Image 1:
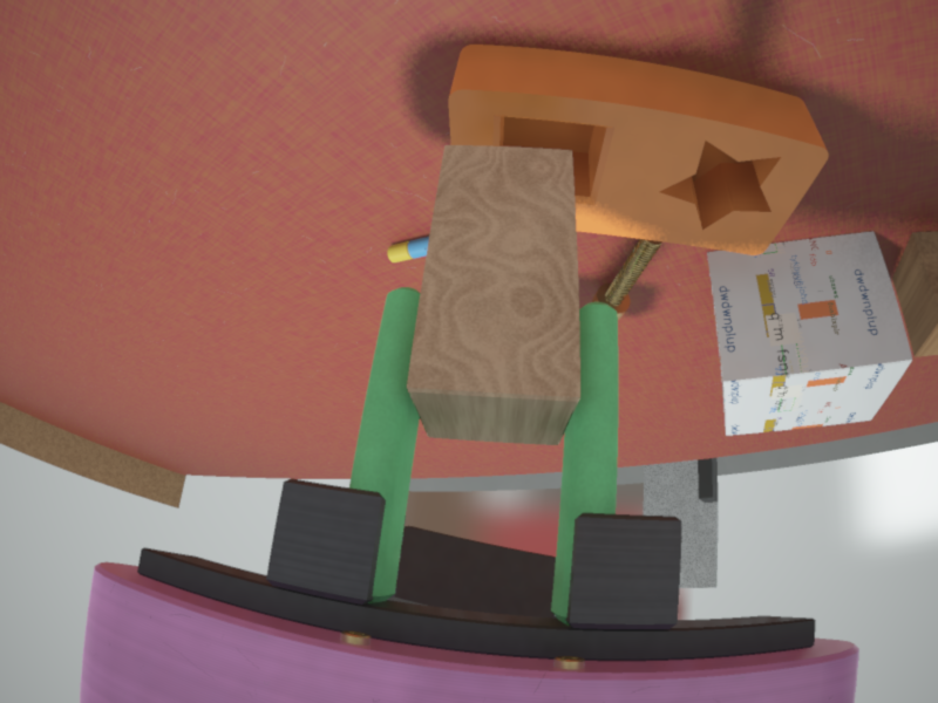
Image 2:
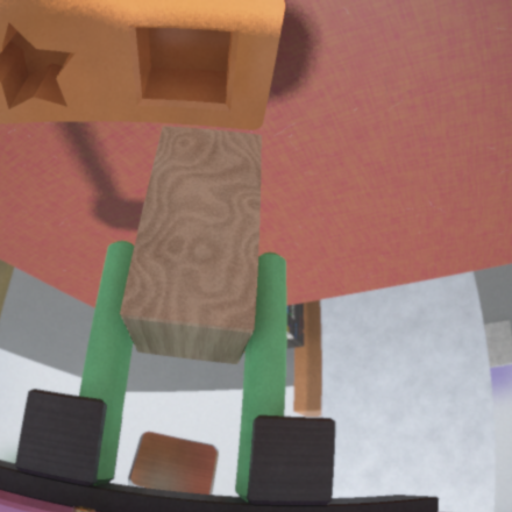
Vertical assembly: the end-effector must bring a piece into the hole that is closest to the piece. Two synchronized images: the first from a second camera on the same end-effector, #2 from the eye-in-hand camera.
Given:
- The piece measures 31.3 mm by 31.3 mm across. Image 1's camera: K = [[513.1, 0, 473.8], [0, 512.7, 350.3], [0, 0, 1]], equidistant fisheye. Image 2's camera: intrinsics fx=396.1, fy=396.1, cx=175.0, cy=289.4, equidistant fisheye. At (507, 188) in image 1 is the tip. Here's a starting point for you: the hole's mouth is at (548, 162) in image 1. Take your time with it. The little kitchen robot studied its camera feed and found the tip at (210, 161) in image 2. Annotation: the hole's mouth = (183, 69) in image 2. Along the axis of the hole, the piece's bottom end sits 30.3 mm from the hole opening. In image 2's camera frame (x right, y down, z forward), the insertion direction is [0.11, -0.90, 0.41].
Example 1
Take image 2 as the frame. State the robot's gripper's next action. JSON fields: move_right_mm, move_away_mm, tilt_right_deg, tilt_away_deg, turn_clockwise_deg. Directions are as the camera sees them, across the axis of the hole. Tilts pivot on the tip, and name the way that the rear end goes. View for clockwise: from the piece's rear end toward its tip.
{"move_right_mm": -13.5, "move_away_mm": -16.6, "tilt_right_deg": 2, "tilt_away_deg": 0, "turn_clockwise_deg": 1}
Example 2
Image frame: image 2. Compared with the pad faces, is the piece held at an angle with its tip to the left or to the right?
right
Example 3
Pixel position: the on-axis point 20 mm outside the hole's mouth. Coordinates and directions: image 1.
(547, 206)
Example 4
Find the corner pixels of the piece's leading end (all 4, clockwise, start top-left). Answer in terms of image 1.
(447, 145), (569, 150), (557, 226), (455, 221)
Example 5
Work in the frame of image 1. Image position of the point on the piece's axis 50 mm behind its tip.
(497, 356)
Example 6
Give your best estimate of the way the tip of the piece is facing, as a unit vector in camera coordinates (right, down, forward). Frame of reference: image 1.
[0.08, -0.90, 0.43]
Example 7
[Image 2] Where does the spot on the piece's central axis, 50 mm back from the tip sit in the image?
(193, 292)
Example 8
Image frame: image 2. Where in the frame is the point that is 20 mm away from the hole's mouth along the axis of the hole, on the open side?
(177, 101)
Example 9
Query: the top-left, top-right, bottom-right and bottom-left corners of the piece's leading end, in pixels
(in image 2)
(164, 126), (259, 134), (249, 193), (169, 185)
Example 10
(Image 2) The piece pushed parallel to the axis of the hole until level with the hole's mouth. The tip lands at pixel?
(214, 107)
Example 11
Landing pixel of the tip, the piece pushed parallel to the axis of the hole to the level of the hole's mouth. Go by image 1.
(514, 119)
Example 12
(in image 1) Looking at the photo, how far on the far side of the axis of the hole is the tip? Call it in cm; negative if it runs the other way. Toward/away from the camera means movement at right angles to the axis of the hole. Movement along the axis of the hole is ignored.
-1.78
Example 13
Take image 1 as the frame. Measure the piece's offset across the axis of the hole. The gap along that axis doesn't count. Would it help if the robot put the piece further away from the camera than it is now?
Yes
